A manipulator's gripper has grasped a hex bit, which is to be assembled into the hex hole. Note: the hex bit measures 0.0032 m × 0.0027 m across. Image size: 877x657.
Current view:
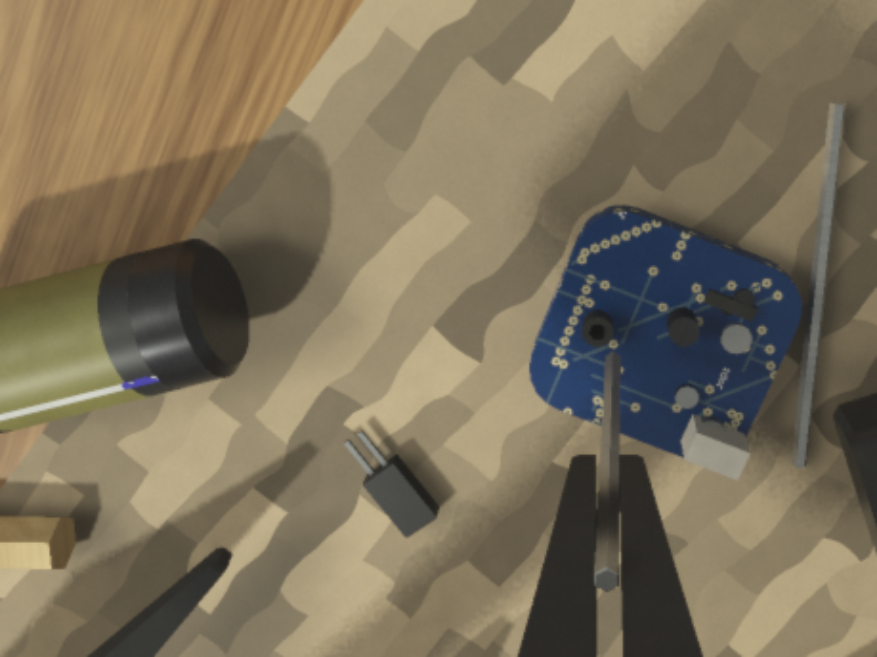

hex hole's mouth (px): [597, 332]
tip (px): [613, 359]
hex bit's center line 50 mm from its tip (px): [609, 485]
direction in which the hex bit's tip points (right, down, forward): [0.05, -0.20, 0.98]
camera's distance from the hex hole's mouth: 19.6 cm
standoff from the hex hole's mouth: 6.7 mm
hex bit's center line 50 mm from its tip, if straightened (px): [617, 488]
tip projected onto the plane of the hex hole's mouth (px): [612, 347]

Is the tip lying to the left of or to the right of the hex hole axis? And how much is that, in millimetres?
right, 2.8 mm

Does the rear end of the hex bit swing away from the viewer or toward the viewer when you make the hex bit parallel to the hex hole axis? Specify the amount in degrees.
away, 0.4°

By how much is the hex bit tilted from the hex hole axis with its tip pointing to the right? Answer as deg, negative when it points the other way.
1.2

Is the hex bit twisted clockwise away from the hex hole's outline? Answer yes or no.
No

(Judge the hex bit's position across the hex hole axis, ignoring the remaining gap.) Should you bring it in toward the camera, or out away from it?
In toward the camera

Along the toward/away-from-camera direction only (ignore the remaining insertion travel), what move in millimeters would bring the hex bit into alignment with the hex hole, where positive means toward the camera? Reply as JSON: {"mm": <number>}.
{"mm": 3.0}
